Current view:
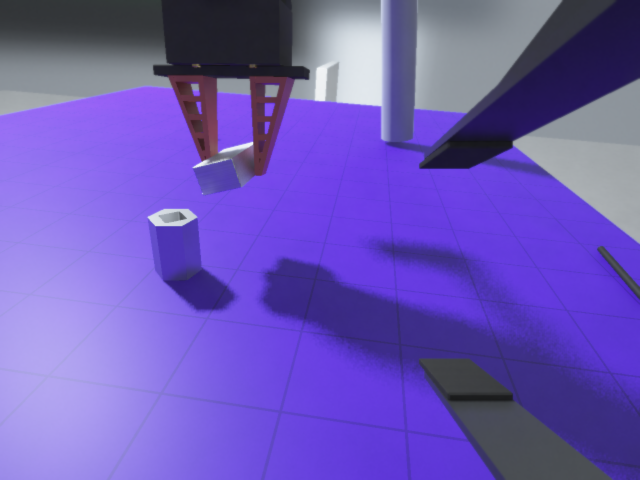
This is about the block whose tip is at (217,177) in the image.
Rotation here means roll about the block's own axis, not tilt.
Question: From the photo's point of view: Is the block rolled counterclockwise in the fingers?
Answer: yes

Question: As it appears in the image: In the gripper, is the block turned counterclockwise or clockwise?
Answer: counterclockwise
